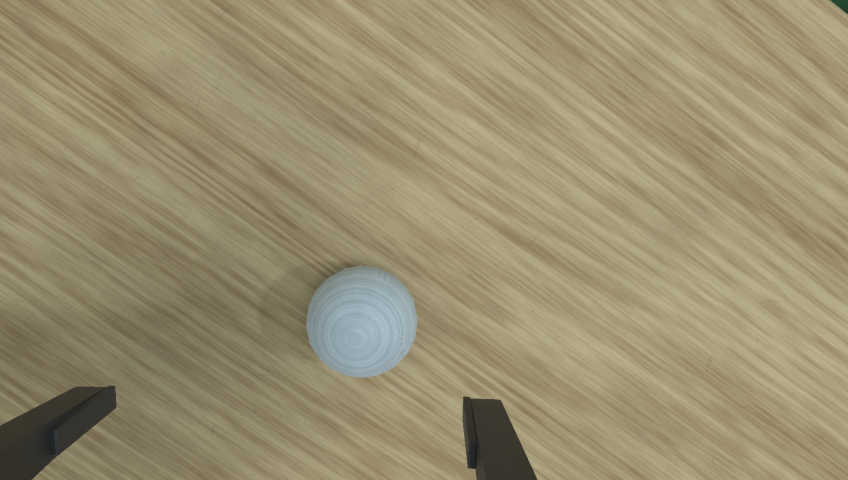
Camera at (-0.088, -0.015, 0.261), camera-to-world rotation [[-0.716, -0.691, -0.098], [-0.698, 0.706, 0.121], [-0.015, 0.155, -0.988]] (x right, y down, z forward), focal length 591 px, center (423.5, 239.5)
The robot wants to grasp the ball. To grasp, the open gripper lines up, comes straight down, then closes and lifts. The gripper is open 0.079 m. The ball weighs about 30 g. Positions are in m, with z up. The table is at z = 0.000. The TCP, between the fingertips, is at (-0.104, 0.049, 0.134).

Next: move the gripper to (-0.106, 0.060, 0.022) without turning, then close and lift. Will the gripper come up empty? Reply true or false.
false

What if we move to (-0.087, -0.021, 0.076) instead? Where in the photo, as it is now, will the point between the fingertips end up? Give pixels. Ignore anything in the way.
(445, 132)
